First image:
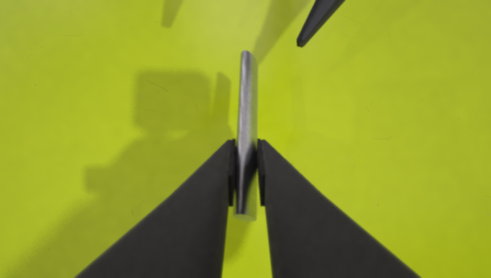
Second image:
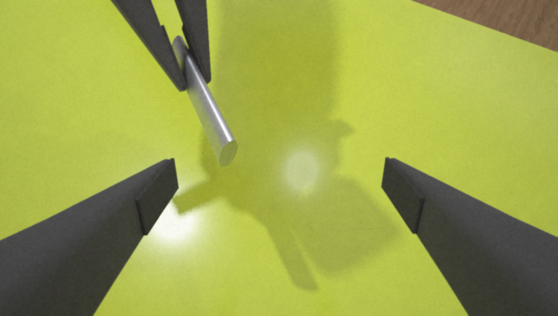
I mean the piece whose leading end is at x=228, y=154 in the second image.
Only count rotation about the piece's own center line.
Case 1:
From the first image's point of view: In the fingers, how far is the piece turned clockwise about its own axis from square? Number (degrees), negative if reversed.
-15

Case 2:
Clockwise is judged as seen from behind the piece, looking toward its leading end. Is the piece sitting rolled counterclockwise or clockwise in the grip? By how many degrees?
counterclockwise, 15 degrees

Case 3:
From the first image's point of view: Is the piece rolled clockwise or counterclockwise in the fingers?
counterclockwise

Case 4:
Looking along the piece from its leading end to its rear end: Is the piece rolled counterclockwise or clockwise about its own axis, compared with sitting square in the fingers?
clockwise
